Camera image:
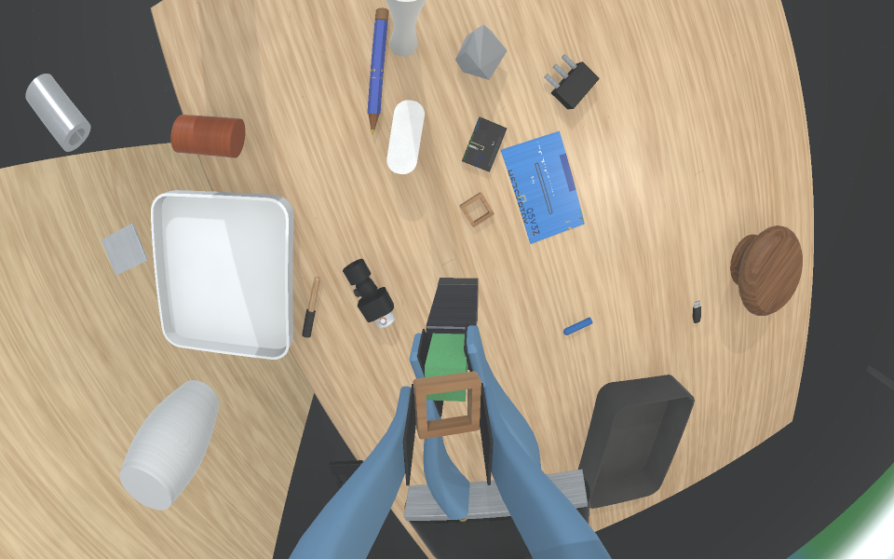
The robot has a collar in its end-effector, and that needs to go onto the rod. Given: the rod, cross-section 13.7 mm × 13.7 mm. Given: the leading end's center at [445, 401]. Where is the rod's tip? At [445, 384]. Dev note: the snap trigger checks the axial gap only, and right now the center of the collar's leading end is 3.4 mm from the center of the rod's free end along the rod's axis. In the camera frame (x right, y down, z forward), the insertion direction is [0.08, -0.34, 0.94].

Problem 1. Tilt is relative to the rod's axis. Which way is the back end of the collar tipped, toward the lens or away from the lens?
Toward the lens

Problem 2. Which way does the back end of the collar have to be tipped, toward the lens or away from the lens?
Away from the lens

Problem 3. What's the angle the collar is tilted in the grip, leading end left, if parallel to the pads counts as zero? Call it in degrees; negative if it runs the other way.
12

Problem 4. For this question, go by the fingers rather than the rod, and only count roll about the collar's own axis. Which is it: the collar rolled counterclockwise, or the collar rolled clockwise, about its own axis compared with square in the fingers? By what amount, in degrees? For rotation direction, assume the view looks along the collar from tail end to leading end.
0°

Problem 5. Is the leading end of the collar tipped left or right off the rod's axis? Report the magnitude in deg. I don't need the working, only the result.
17° left

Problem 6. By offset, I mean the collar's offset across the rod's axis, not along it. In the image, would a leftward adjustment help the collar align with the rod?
Yes

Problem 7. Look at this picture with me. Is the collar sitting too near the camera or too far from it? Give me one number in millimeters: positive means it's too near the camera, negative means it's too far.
-4 mm

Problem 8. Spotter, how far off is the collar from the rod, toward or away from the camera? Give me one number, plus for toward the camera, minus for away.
-4 mm
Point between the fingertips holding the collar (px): [447, 404]
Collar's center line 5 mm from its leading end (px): [449, 409]
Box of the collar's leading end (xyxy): [412, 370, 476, 429]
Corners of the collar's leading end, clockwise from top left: [412, 378], [476, 370], [475, 420], [416, 429]
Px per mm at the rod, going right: 3.0
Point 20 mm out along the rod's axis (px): [439, 421]
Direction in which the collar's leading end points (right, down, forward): [-0.22, -0.32, 0.92]
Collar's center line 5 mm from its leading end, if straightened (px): [444, 409]
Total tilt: 17°
